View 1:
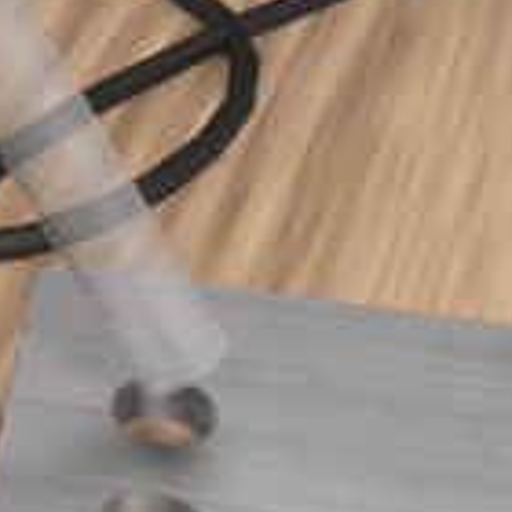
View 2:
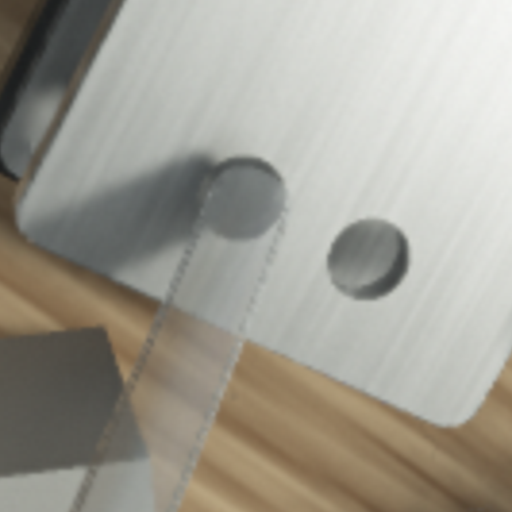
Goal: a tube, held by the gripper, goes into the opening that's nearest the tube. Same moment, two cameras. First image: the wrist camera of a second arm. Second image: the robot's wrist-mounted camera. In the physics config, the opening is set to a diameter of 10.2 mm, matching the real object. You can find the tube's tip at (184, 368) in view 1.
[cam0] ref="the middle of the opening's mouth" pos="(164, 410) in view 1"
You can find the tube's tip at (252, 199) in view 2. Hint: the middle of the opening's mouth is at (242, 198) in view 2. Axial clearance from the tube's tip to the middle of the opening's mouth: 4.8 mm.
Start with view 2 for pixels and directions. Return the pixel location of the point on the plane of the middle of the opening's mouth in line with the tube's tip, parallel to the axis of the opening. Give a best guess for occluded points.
(243, 187)
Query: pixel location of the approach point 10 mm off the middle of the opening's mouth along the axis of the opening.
(260, 224)
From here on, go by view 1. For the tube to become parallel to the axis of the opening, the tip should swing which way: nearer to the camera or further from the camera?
Further
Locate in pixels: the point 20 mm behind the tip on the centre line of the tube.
(79, 190)
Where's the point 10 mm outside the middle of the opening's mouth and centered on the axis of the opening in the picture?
(176, 325)
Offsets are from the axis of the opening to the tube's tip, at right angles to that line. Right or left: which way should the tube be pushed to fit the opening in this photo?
It should be pushed to the left.
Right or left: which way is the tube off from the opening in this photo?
It's off to the right.
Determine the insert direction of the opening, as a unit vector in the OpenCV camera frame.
[-0.04, 0.85, 0.53]
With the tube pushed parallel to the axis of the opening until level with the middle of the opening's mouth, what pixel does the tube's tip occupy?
(178, 409)
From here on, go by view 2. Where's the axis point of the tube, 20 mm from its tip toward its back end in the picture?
(200, 327)
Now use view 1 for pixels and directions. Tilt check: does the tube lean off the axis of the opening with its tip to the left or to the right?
Right
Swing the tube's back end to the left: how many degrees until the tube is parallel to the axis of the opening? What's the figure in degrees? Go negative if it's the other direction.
-36
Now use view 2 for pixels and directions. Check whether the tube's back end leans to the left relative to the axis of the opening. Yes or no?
Yes
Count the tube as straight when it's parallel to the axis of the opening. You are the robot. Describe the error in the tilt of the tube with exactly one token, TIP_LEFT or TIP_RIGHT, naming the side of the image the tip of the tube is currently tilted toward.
TIP_RIGHT
